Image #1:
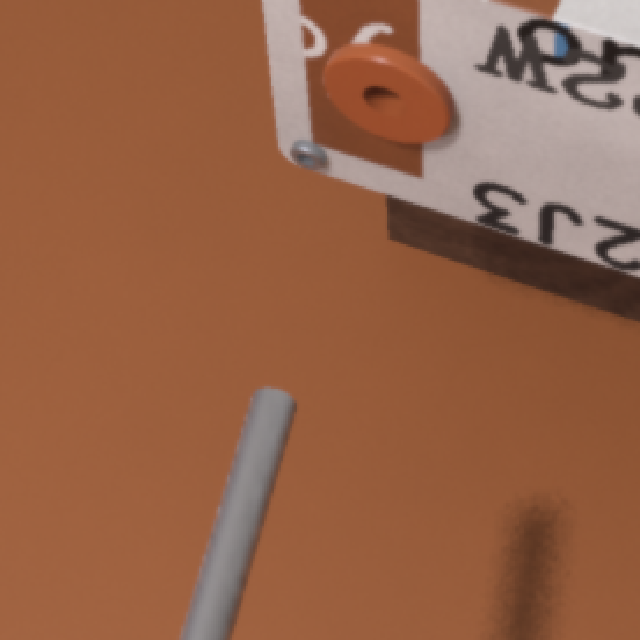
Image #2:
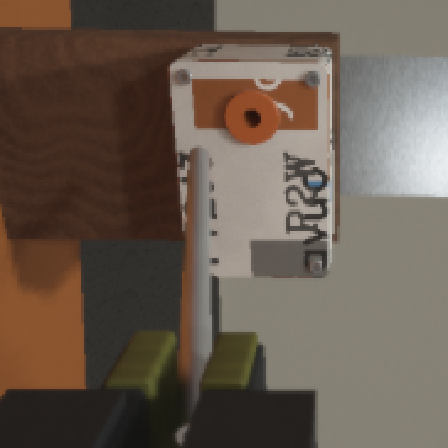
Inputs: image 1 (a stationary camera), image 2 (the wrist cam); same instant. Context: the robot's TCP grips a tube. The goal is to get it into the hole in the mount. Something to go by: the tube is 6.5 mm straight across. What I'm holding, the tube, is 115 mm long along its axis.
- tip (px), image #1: [274, 402]
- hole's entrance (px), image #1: [385, 101]
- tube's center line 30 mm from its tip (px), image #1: [222, 580]
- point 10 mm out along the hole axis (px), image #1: [358, 156]
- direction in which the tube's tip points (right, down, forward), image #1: [0.21, -0.77, 0.60]
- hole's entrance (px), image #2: [251, 118]
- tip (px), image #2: [199, 156]
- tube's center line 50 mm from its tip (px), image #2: [197, 243]
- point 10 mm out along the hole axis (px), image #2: [248, 124]
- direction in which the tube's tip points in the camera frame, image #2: [-0.17, -0.57, 0.81]
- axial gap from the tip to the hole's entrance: 45.5 mm
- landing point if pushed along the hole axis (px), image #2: [223, 122]
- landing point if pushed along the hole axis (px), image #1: [397, 145]

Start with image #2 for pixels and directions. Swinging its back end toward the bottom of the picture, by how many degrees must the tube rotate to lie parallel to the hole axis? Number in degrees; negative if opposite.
-11

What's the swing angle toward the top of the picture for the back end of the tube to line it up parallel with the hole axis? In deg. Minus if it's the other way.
11

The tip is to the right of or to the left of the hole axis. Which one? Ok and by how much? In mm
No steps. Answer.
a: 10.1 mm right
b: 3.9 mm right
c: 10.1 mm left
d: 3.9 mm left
c

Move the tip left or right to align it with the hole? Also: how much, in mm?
right, 10.1 mm

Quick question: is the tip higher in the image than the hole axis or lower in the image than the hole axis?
lower

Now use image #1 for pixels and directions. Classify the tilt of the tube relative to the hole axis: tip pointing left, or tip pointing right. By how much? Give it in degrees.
left, 7°

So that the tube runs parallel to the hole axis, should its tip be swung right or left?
right
